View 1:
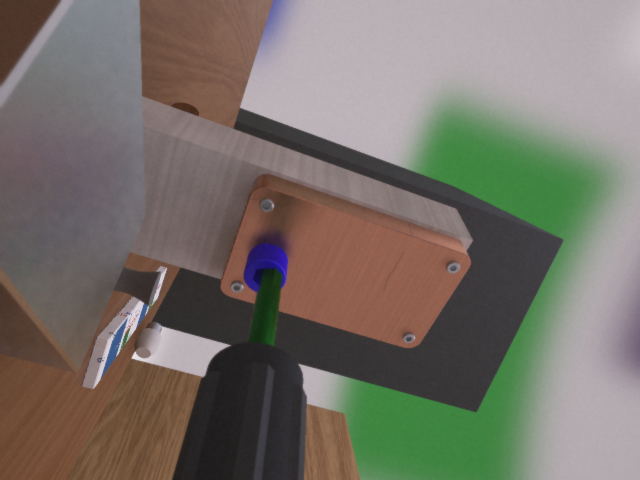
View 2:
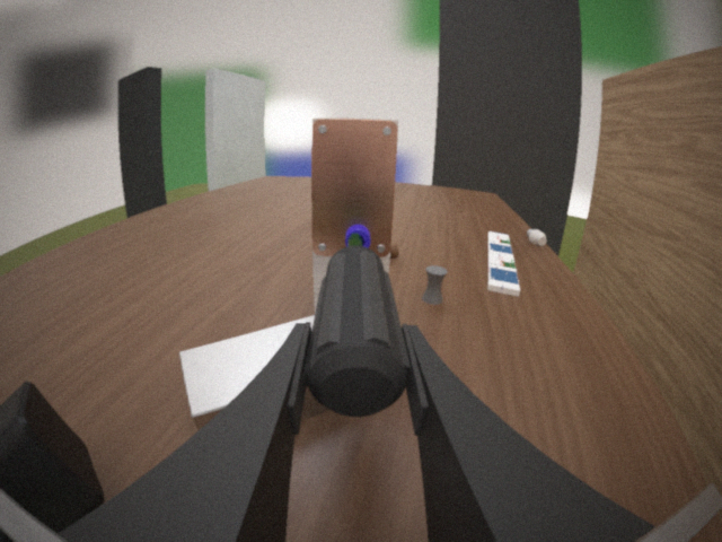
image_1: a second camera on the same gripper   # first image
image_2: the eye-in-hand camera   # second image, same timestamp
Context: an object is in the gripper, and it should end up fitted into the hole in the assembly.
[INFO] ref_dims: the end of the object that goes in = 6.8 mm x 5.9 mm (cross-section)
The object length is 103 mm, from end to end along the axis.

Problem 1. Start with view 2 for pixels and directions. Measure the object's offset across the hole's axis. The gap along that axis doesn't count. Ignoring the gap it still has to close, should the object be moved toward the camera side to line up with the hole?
No
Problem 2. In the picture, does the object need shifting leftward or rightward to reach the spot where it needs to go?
It needs shifting rightward.
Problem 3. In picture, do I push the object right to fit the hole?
Yes
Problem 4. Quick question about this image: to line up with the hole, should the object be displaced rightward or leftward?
It should be displaced rightward.
